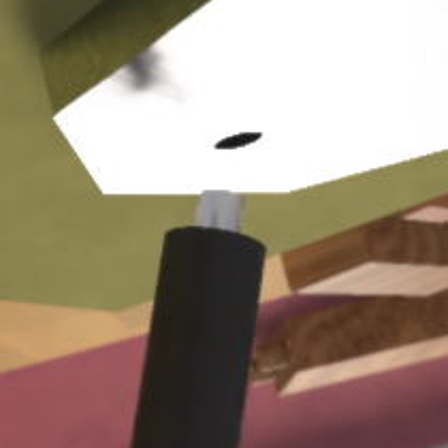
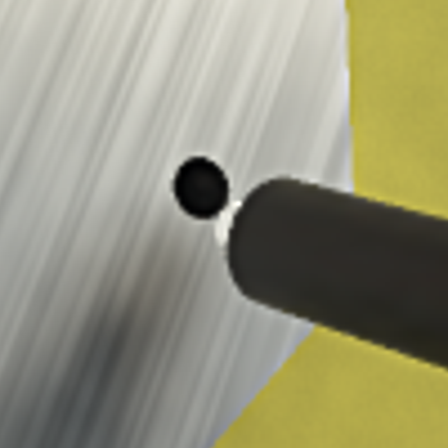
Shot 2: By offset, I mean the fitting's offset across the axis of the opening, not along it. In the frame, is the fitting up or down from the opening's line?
It's down from the line in the frame.
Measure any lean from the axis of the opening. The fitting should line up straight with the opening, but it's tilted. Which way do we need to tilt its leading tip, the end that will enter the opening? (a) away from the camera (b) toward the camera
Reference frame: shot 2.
a
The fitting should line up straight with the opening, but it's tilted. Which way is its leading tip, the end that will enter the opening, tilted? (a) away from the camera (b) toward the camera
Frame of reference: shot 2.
b
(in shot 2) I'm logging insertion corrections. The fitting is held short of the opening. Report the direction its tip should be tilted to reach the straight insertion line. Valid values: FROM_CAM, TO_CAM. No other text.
FROM_CAM
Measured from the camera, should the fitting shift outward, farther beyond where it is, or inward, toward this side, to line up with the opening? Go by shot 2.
Outward
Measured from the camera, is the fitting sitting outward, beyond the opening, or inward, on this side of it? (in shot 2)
Inward
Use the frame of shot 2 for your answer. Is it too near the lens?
Yes
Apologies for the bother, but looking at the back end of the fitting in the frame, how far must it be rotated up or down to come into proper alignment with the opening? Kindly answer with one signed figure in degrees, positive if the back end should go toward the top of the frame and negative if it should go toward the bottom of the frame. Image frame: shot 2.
+22°
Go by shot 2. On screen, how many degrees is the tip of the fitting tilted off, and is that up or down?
22°, up
